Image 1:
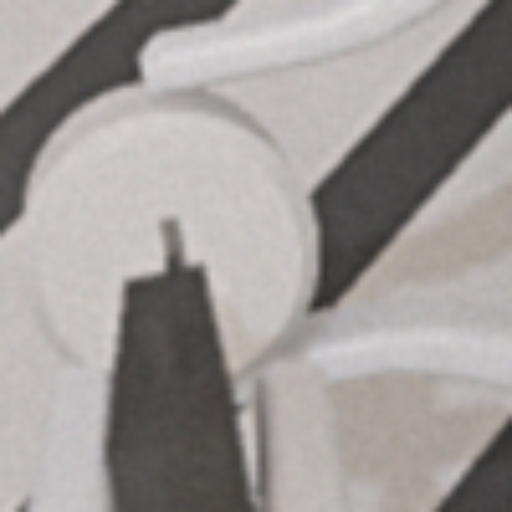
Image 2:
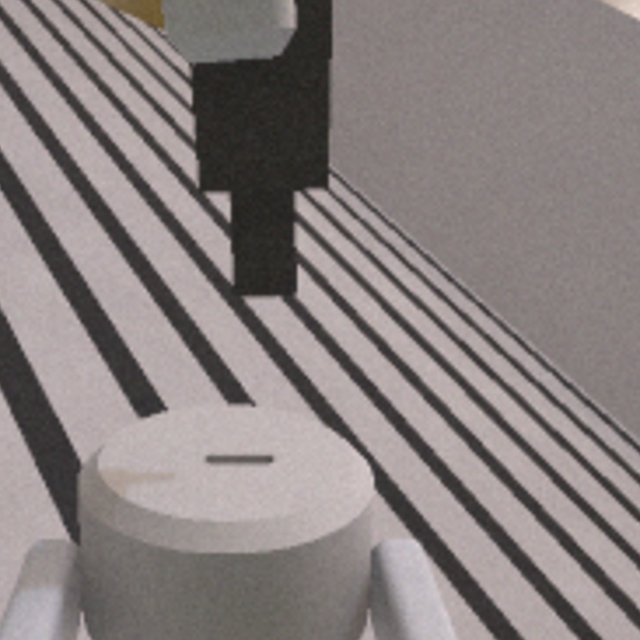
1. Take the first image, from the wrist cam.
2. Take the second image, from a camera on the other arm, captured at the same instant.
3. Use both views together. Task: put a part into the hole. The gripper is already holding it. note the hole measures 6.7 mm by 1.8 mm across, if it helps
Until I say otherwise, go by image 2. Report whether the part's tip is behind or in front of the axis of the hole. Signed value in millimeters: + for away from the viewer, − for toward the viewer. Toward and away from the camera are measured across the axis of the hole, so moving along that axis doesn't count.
1
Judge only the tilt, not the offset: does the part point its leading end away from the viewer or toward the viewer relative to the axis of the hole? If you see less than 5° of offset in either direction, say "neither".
neither
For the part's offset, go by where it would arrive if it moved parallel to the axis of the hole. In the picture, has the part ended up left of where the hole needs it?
No
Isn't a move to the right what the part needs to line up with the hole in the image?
No
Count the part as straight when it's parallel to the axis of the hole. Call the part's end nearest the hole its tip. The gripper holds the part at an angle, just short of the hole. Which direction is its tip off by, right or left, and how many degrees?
Right, 2 degrees
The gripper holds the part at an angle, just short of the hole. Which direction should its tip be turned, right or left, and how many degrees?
Left, 2 degrees
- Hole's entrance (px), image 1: [175, 251]
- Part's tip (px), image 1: [177, 287]
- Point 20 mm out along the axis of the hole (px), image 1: [192, 328]
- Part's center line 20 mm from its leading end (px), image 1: [183, 397]
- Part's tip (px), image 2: [265, 295]
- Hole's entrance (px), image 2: [238, 458]
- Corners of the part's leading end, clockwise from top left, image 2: [233, 295], [296, 293], [297, 295], [233, 298]
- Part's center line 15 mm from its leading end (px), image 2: [260, 135]
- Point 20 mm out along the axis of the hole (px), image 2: [239, 260]
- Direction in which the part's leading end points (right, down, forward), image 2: [0.03, 0.98, 0.20]
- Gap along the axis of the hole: 16 mm
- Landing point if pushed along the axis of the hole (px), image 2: [262, 455]
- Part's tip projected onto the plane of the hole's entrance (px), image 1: [164, 229]
